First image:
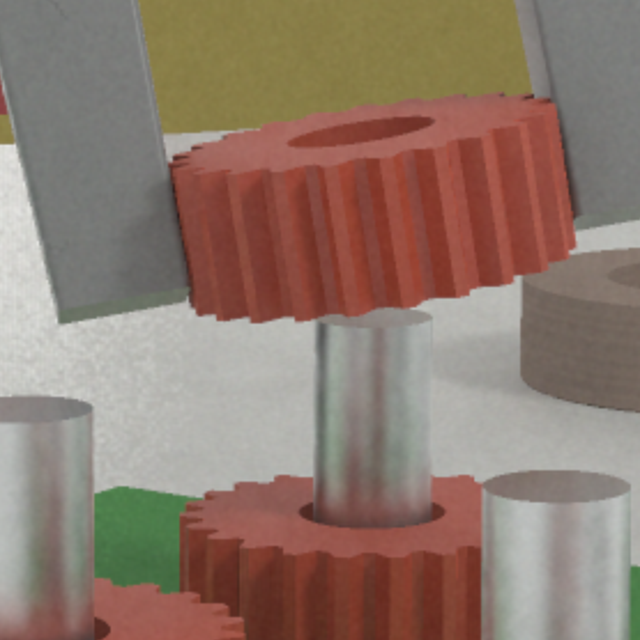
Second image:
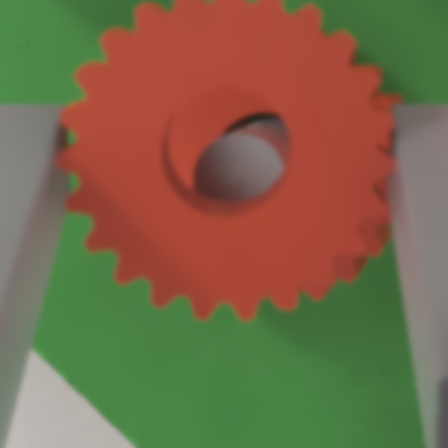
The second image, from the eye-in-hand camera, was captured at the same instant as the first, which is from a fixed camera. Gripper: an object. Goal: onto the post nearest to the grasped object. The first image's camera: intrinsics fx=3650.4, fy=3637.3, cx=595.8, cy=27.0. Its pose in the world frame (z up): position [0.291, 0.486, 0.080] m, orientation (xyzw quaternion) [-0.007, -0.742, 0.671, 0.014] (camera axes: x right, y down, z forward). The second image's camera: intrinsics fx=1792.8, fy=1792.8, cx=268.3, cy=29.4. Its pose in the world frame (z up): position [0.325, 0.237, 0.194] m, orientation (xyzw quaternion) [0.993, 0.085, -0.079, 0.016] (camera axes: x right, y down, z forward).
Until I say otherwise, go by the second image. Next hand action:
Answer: Swing the object's rear end 9 deg to the left, pivoting on its leading end. Shift the object 4.1 mm toward the bottom of the picture. Then guide it straight on.
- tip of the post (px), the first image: (373, 317)
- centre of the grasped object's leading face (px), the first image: (383, 274)
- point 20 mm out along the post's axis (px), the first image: (374, 52)
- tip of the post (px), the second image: (239, 181)
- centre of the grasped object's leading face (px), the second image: (229, 141)
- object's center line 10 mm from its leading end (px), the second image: (226, 151)
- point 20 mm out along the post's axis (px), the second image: (196, 206)
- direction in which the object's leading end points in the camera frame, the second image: [0.00, -0.02, 1.00]
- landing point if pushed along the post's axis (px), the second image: (236, 137)
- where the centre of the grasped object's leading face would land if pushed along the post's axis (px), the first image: (383, 326)

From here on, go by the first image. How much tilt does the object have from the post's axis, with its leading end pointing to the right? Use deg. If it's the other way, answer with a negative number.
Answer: 9
